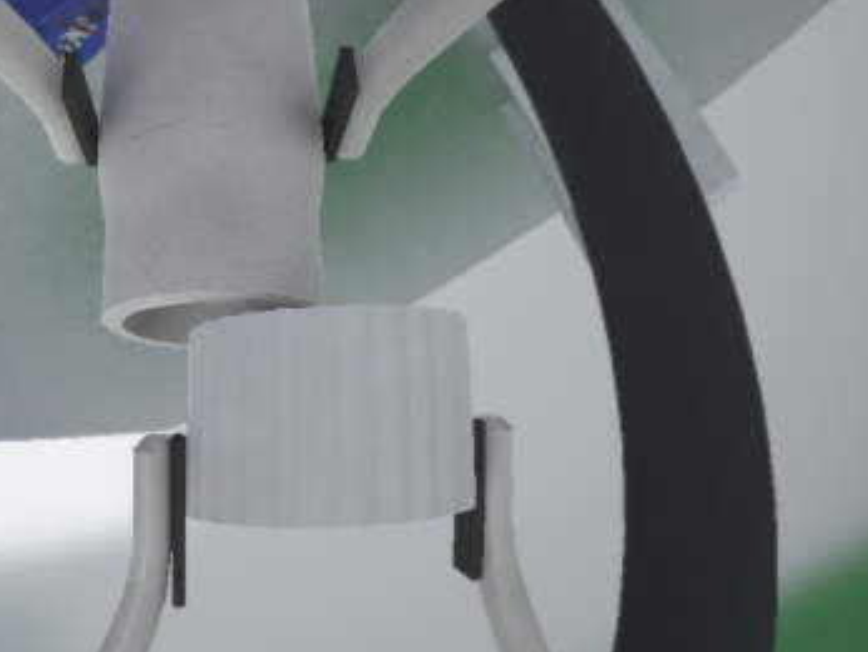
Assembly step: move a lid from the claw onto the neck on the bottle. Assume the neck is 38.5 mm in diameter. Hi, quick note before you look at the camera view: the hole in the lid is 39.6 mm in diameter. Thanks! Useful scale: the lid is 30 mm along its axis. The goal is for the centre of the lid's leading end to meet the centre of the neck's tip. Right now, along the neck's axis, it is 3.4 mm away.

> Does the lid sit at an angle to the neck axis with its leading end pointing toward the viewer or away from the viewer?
Toward
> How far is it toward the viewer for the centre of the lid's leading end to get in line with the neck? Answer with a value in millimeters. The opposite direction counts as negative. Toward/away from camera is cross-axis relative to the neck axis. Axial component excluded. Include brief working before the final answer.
Leading end at (328, 333), neck at (213, 326)
Gap along the axis ≈ 3.4 mm
Pushed straight on, it lands at (326, 313)
Its miss has a component of 7.3 px toward the viewer
Scale that way ≈ 1.42 px/mm
Offset = 7.3 / 1.42 = 5.1 mm
Final answer: -5.1
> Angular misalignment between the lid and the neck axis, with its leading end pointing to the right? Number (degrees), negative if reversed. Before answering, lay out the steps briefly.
Leading end at (328, 333)
20 mm back along its center line: (329, 454)
If it were straight, that would be at (334, 453)
The difference has a component of 4.1 px to the left
At about 6.32 px/mm, that's 4.1 / 6.32 = 0.6 mm
Its rear end leans asin(0.6 / 20) = 2° that way, so its leading end points to the right
Final answer: 2
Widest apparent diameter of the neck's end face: 214 px
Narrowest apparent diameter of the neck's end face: 51 px
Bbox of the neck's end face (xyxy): [106, 297, 320, 348]
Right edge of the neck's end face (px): (319, 321)
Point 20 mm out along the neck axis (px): (214, 440)
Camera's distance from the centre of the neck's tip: 12.6 cm
